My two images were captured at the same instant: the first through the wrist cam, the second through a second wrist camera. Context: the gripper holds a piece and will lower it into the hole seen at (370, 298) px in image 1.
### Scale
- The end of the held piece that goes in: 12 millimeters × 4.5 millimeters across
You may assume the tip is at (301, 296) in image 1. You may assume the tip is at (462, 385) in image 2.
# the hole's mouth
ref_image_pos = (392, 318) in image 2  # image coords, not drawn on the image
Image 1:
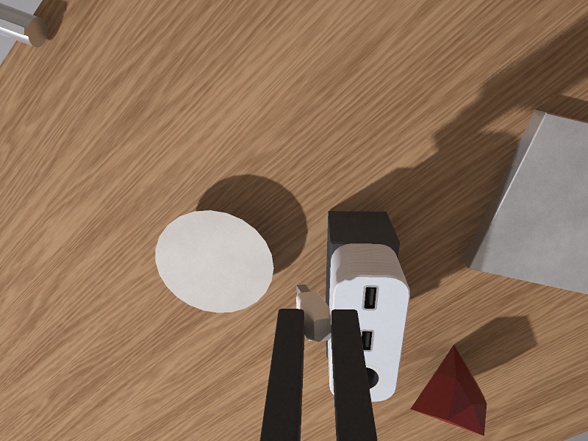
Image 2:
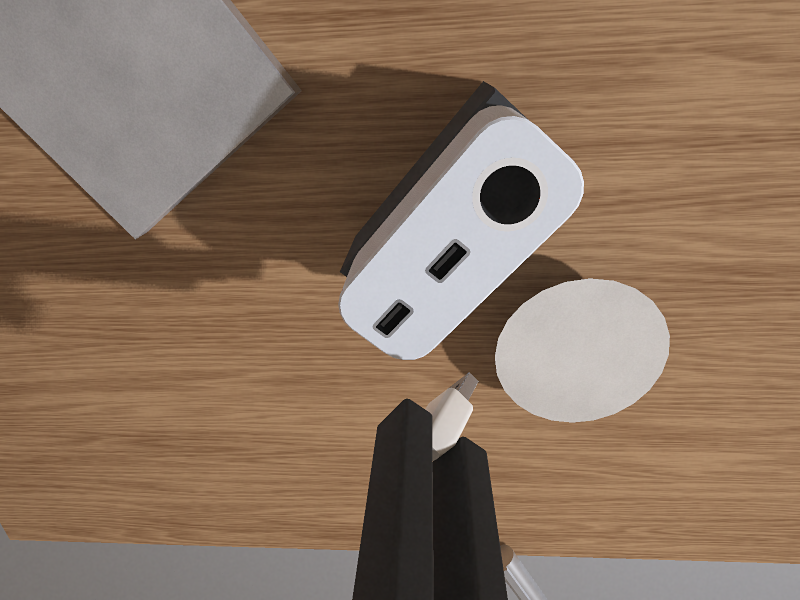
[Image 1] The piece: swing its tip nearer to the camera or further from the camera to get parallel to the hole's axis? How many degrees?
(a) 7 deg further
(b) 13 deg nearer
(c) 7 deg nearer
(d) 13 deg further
b

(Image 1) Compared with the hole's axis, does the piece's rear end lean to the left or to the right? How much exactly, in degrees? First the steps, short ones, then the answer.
Tip at (301, 296)
30 mm back along its center line: (319, 324)
If it were straight, that would be at (298, 342)
The difference has a component of 21.9 px to the right
At about 2.51 px/mm, that's 21.9 / 2.51 = 8.7 mm
Its rear end leans asin(8.7 / 30) = 17° that way, so its tip points to the left
So: Right, 17 deg

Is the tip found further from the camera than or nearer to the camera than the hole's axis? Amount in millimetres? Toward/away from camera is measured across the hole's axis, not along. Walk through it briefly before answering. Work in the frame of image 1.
Image 1: tip at (301, 296), hole at (370, 298)
Image 2: tip at (462, 385), hole at (392, 318)
Let g be the gap along the axis, d the offset away from image 1's camera, and s the offset to the right in image 1
s ≈ -32.5 mm
In image 1 it looks -6.2 mm out along the axis: 0.61 g + 0.78 d + 0.12 s = -6.2
In image 2 it looks 18.3 mm out along the axis: 0.49 g - 0.79 d - 0.37 s = 18.3
Solving: g = 3.6 mm, d = -5.7 mm
So: Nearer, 5.7 mm

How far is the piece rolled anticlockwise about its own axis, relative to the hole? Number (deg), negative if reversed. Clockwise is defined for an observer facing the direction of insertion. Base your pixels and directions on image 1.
1
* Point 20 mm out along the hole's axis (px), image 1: (376, 326)
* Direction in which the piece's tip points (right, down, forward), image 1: [-0.21, -0.17, 0.96]
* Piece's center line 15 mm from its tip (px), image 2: (447, 411)
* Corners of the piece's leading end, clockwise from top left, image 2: (447, 388), (469, 371), (479, 381), (456, 397)
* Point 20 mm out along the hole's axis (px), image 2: (387, 351)
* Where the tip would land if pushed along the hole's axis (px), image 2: (462, 378)
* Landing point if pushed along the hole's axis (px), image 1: (301, 292)

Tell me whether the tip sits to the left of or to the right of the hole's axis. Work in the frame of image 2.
Right

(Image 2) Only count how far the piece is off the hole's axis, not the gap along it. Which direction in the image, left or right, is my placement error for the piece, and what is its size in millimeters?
Right, 23.8 mm

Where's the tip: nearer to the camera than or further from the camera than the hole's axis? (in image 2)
Further

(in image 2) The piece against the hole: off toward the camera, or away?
away
